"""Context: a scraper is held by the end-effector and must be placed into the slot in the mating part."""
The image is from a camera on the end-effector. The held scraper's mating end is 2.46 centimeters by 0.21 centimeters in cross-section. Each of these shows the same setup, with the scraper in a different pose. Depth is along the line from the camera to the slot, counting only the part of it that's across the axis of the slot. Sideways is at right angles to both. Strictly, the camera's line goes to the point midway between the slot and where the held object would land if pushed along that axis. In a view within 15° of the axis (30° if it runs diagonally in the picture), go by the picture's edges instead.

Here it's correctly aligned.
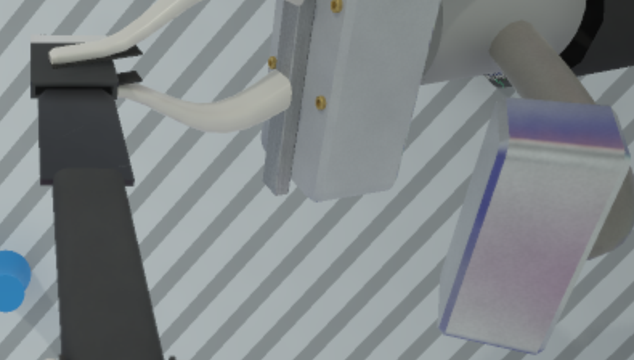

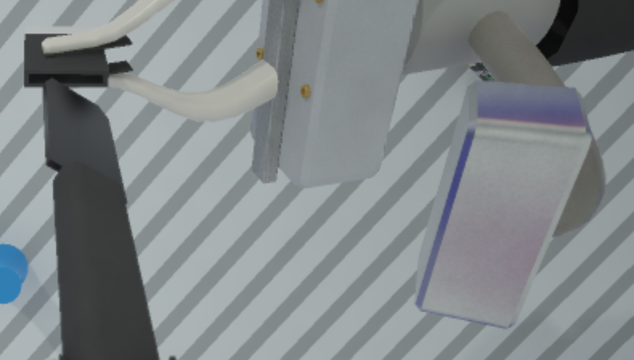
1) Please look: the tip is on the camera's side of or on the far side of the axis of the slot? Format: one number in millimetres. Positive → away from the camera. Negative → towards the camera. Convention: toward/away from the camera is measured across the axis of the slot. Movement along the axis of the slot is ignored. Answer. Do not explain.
1.6

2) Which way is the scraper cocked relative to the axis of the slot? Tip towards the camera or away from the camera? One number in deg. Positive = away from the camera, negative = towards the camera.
0

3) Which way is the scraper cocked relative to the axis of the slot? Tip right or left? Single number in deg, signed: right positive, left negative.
0

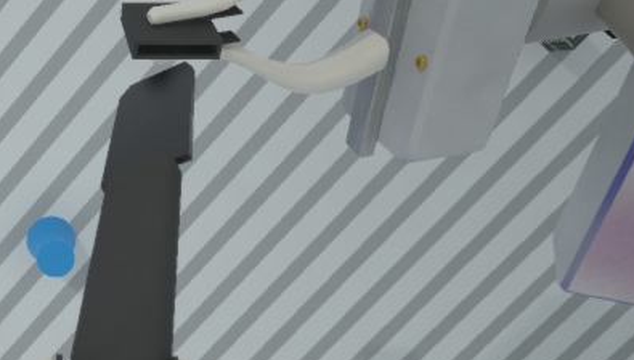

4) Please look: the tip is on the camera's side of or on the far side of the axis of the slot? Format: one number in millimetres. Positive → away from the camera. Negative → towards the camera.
0.1

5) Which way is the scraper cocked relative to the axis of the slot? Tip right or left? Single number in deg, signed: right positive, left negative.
11

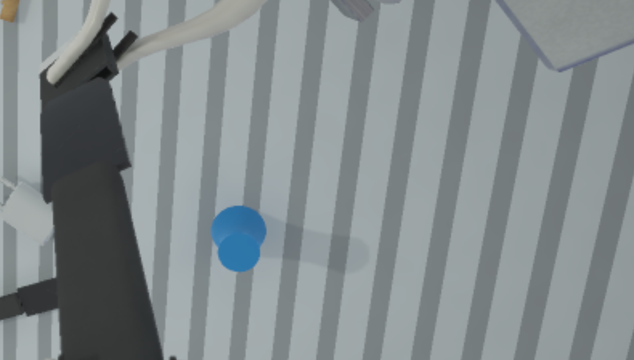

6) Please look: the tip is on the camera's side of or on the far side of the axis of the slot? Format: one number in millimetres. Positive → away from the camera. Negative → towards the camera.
-3.6

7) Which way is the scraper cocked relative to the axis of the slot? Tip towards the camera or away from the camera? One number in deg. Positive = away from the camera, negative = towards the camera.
0

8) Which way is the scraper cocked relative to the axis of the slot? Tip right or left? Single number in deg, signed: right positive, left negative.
0

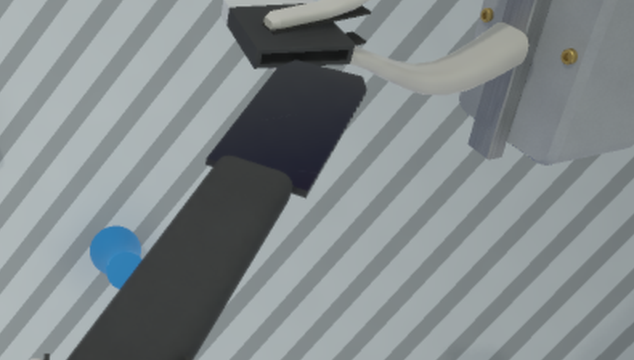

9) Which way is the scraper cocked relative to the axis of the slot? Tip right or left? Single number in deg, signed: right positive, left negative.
27

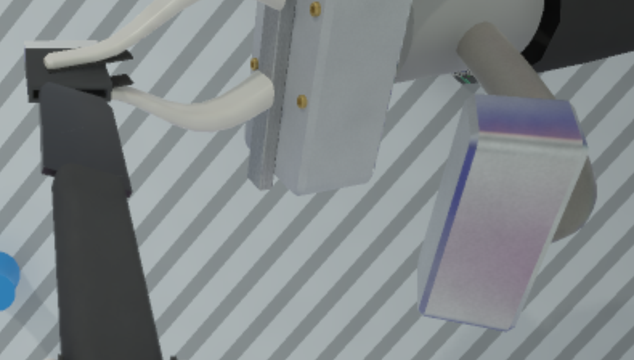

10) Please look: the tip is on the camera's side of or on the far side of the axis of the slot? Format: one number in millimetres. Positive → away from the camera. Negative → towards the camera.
-5.0

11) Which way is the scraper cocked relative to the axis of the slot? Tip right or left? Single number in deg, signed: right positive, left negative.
2

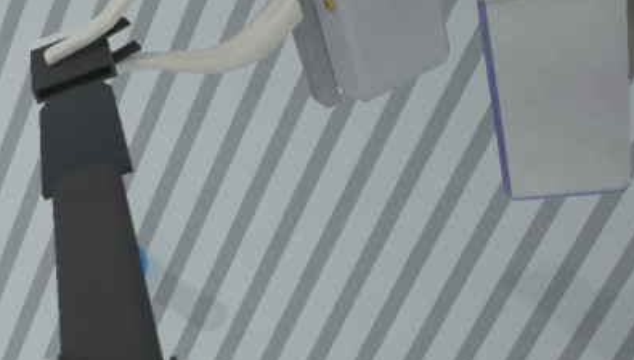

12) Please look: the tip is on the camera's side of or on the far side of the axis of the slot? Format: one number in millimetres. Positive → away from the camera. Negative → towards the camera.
0.0

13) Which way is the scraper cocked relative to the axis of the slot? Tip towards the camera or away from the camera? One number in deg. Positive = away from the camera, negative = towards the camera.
0

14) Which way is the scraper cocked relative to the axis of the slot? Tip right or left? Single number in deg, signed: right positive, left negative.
0

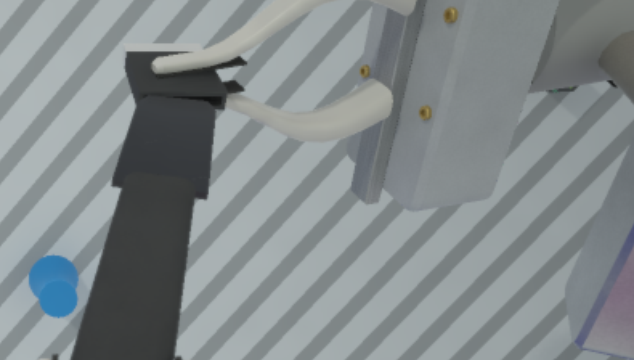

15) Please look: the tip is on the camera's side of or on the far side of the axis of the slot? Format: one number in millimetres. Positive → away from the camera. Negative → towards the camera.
-2.6

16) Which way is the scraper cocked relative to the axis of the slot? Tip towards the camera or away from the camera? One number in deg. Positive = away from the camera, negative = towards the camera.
8

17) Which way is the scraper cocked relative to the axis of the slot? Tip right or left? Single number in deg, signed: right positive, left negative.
13
